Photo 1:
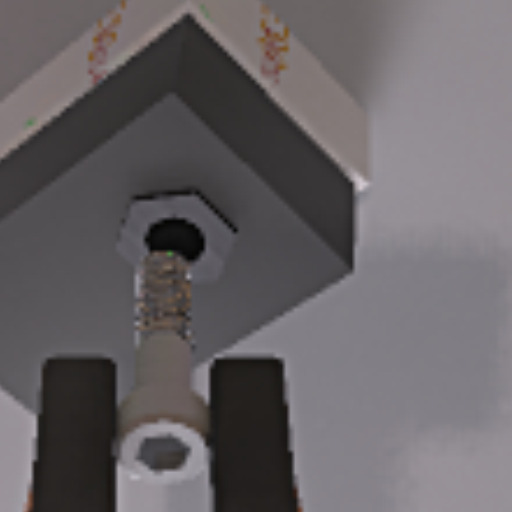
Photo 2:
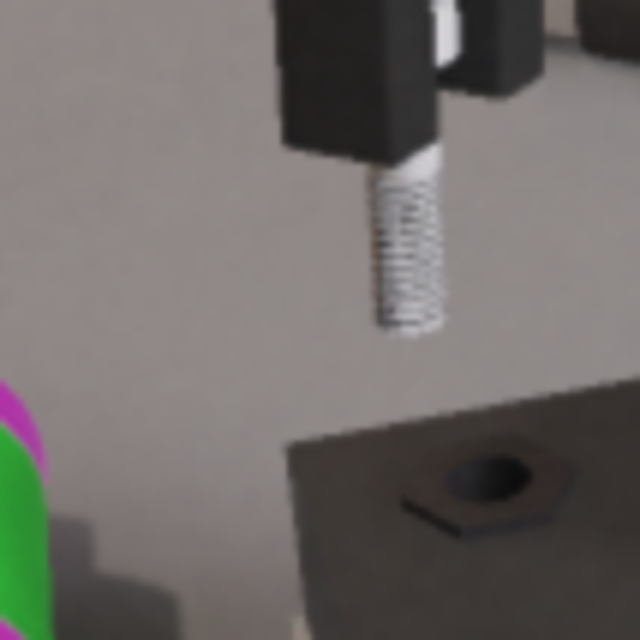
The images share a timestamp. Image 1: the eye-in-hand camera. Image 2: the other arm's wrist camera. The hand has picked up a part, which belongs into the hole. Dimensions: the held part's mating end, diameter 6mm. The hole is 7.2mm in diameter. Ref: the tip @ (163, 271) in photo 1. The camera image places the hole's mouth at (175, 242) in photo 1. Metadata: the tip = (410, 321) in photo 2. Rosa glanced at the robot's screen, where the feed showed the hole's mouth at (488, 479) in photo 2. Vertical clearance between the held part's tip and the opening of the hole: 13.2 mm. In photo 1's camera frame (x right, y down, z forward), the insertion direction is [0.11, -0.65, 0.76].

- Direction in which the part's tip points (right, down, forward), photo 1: [0.00, -0.64, 0.77]
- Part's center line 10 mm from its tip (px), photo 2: (405, 205)
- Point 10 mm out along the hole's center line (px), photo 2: (478, 372)
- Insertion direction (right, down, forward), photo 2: [0.10, 0.89, 0.45]
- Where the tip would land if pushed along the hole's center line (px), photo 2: (425, 462)
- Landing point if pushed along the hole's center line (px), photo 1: (176, 199)

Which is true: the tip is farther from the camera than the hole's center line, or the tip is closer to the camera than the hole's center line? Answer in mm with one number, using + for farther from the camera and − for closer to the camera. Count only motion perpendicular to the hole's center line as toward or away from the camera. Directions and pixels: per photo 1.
-6

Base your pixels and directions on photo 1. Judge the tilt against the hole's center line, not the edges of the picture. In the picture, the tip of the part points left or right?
left

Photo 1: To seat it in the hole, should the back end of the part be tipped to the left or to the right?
left

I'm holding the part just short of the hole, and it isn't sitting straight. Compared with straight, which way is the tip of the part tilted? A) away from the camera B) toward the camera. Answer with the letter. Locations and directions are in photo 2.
B

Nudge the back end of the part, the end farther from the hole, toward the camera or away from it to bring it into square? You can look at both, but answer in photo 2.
Toward the camera
